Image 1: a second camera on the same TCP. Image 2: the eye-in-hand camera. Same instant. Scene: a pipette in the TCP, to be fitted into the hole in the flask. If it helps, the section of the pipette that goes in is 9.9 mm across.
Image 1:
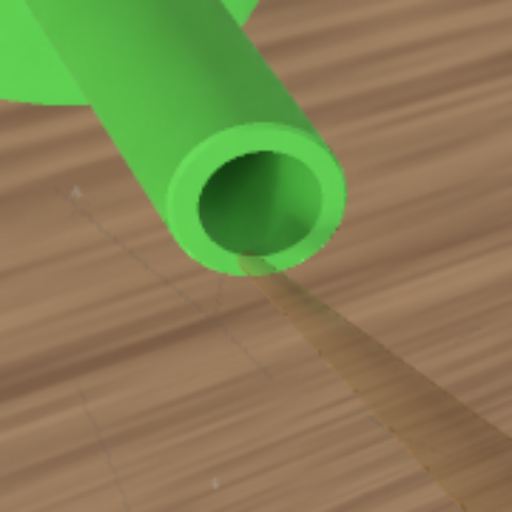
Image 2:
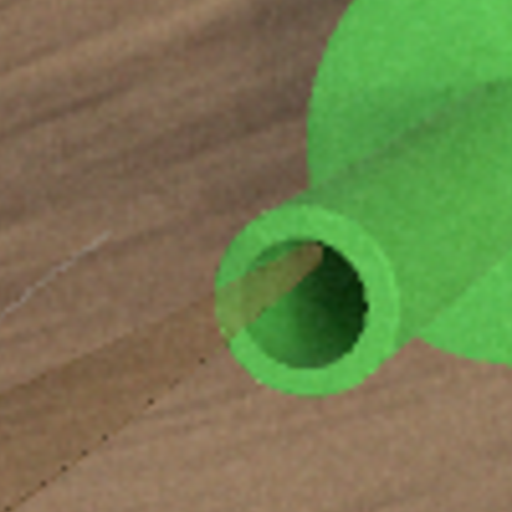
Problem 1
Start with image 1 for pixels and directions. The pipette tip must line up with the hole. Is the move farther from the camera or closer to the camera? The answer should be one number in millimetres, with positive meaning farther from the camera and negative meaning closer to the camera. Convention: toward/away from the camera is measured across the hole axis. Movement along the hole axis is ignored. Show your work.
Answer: Image 1: tip at (246, 259), hole at (262, 205)
Image 2: tip at (312, 253), hole at (302, 304)
Let g be the gap along the axis, d the offset away from image 1's camera, and s the offset to the right in image 1
s ≈ -4.0 mm
In image 1 it looks 3.4 mm out along the axis: 0.64 g + 0.77 d + 0.02 s = 3.4
In image 2 it looks -3.0 mm across the axis (down is positive): -1.0 d - 0.07 s = -3.0
Solving: g = 1.5 mm, d = 3.3 mm
So: -3.3
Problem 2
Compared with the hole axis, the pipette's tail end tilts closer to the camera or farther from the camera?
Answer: closer
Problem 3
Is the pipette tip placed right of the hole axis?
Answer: no
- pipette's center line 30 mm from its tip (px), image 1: (437, 429)
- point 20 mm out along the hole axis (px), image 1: (355, 341)
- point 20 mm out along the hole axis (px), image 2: (183, 383)
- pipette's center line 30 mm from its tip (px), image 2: (67, 412)
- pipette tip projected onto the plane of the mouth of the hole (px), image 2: (320, 248)
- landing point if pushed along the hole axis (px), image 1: (240, 249)
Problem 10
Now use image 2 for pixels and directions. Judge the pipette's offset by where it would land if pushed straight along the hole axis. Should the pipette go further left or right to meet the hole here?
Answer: left
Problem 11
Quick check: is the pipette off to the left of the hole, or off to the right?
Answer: It's off to the right.
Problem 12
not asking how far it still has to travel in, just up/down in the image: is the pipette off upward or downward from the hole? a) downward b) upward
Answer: b
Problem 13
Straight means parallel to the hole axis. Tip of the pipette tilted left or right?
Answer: Right
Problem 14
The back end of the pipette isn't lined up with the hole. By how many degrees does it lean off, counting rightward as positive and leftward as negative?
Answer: -8°
